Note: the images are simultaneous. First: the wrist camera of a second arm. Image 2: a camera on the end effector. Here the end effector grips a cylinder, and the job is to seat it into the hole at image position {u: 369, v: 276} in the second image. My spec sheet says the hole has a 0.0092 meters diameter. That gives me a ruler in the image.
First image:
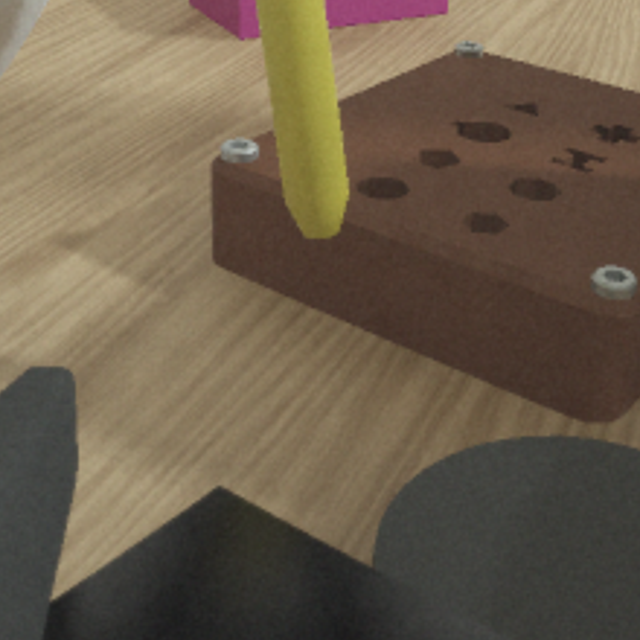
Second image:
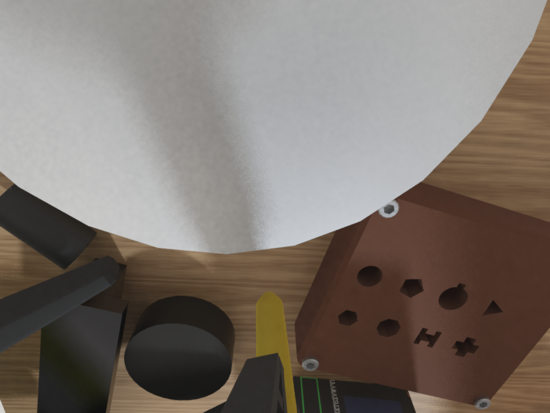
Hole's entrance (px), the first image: (382, 187)
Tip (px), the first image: (321, 232)
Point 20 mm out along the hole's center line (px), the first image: (388, 77)
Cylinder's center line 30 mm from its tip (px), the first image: (292, 23)
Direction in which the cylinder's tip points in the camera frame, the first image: [0.15, 0.94, 0.29]
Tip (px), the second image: (269, 298)
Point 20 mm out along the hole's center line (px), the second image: (383, 314)
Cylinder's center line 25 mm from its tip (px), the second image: (271, 342)
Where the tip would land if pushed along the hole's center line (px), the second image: (269, 281)
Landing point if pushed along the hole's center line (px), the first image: (319, 288)
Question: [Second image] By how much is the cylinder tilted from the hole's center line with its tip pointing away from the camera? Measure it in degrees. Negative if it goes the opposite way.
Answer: 9
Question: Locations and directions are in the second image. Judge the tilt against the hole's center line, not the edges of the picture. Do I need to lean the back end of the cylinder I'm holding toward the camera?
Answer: No.
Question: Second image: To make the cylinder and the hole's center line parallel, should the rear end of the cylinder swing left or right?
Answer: Left
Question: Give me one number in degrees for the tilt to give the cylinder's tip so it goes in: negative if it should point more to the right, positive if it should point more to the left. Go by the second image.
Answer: -4°
